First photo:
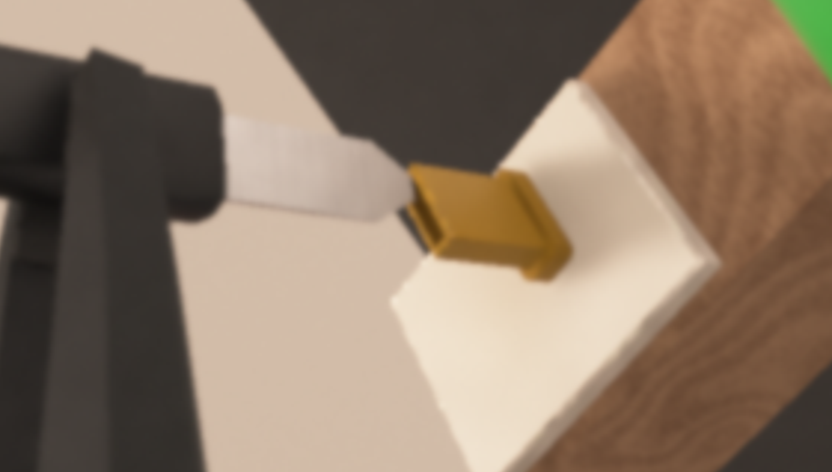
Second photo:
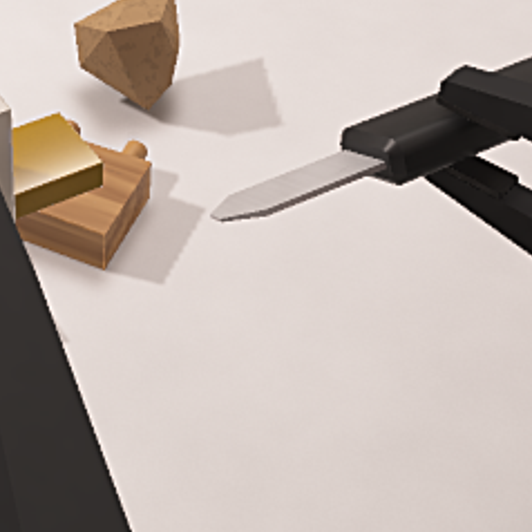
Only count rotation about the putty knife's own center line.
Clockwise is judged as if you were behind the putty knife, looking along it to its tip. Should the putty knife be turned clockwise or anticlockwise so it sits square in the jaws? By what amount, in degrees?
26° anticlockwise

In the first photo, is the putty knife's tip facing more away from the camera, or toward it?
away

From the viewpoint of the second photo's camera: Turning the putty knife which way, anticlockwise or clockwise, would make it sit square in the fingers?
clockwise

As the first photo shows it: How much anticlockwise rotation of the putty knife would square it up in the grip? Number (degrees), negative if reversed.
26
